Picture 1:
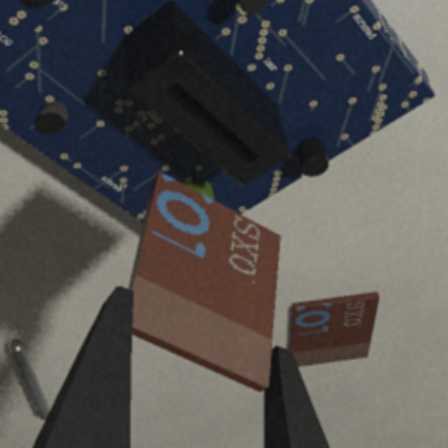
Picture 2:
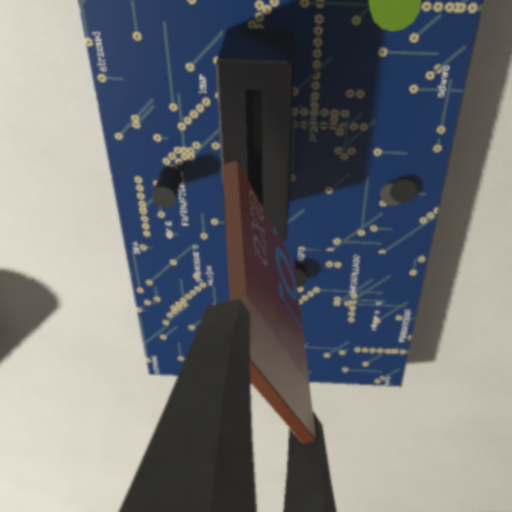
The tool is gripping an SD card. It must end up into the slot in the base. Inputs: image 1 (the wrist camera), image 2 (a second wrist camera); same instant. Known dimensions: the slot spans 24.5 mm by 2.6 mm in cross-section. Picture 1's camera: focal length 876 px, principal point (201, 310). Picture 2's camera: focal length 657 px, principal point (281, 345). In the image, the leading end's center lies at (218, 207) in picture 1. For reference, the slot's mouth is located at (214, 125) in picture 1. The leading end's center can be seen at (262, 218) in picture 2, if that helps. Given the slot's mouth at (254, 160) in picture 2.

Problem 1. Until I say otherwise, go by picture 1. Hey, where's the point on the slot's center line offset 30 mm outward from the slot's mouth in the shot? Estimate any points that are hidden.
(240, 256)
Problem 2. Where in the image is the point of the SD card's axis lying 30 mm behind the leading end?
(197, 348)
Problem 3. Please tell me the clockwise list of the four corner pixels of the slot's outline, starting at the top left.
(164, 90), (176, 82), (260, 156), (248, 164)
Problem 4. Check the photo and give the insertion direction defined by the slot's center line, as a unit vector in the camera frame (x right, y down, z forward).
[-0.13, -0.81, 0.57]
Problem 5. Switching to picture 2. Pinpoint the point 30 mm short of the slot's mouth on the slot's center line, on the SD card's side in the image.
(236, 270)
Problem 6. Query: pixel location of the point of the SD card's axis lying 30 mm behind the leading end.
(278, 393)
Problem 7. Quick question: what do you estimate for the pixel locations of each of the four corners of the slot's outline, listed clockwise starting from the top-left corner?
(245, 89), (261, 90), (263, 222), (248, 221)
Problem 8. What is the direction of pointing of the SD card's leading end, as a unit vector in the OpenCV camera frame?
[-0.08, -0.84, 0.54]
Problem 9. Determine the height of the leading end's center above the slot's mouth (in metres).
0.018 m
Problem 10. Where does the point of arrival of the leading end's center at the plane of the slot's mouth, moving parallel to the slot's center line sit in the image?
(269, 159)
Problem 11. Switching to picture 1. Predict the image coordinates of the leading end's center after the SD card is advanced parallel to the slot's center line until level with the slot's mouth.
(204, 134)
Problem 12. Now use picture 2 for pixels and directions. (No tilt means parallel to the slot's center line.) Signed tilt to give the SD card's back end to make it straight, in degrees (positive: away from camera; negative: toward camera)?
-11.3°
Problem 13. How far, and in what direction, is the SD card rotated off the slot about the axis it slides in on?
21.0 degrees counterclockwise
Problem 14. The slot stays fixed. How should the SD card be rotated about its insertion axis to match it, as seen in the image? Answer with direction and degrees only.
clockwise 21.0 degrees
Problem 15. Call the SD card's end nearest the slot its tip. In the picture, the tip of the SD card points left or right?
left
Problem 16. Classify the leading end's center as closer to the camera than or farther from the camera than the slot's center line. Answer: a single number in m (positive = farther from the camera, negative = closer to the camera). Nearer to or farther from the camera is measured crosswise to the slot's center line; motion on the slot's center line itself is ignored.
-0.001
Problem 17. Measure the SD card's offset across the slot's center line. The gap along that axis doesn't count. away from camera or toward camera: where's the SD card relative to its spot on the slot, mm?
toward camera, 1 mm
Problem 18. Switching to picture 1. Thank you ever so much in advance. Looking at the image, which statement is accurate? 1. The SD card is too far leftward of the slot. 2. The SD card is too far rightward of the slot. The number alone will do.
1
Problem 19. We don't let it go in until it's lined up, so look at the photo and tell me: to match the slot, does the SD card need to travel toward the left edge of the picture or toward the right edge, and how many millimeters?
Toward the right edge, 2 mm
